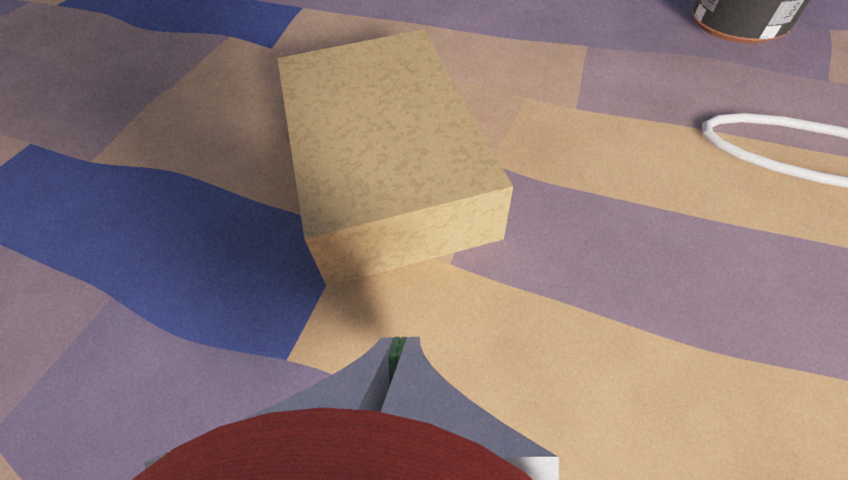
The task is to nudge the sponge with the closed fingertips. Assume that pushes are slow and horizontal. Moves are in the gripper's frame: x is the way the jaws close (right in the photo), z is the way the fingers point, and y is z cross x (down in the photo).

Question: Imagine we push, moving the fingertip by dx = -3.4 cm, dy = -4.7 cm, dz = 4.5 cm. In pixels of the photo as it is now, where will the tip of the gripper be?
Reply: (318, 197)

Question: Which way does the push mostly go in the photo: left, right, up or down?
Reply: up

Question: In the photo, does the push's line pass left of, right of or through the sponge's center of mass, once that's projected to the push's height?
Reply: Left of it

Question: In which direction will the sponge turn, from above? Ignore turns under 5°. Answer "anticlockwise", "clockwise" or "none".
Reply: clockwise

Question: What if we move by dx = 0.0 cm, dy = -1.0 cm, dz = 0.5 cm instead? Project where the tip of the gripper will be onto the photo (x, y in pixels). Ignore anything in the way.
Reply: (402, 326)
